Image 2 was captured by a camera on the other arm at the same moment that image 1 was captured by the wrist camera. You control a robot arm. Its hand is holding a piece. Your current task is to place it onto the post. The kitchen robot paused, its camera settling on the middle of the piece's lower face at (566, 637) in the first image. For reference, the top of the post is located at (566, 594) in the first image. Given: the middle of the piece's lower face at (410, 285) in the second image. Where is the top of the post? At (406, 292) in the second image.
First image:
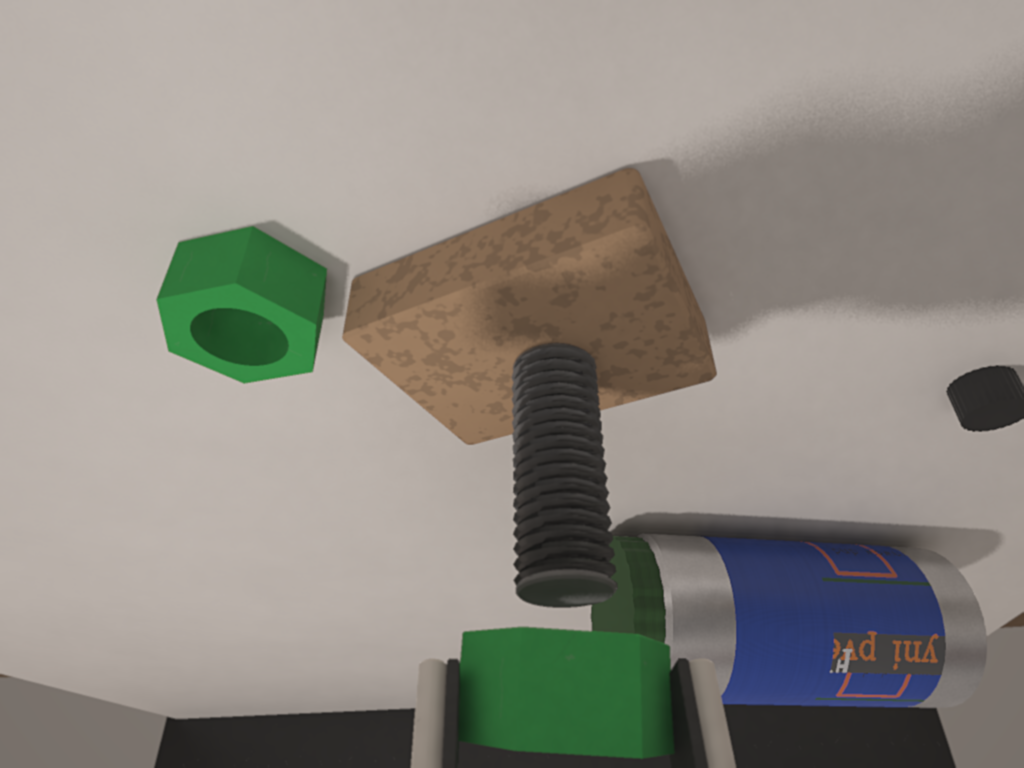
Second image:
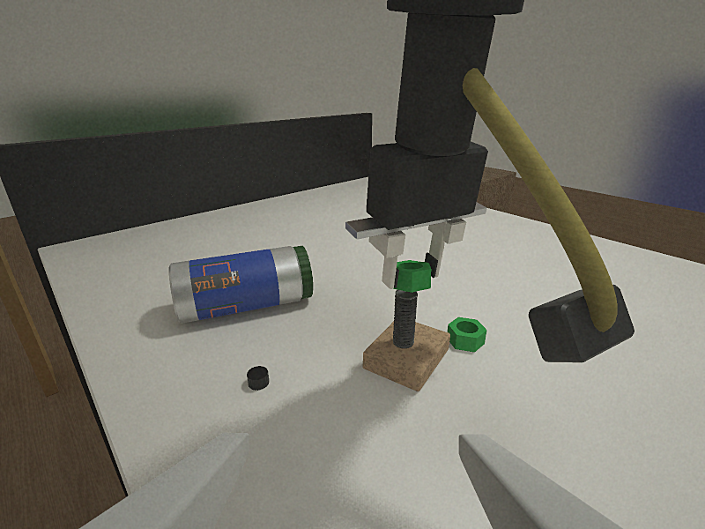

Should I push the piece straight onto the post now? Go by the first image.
Not yet. Tilt the piece's tail end 5 degrees to the right and 9 degrees toward the viewer, pivoting on its leading end. Move the piece 3.9 mm away from the viewer. Then slide it straight on.
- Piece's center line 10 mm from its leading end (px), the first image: (565, 700)
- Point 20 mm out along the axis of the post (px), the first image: (572, 710)
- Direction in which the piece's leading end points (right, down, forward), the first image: [0.06, -0.90, 0.43]
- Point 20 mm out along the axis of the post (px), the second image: (407, 271)
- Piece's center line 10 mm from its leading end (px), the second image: (410, 273)
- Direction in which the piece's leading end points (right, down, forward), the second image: [0.03, 0.96, 0.27]
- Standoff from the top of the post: 8.9 mm
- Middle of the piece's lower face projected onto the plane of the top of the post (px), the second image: (409, 294)
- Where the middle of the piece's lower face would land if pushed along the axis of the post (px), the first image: (564, 587)
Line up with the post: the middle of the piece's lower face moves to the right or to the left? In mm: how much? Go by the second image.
2.9 mm left
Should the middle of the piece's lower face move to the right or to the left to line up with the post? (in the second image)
Left
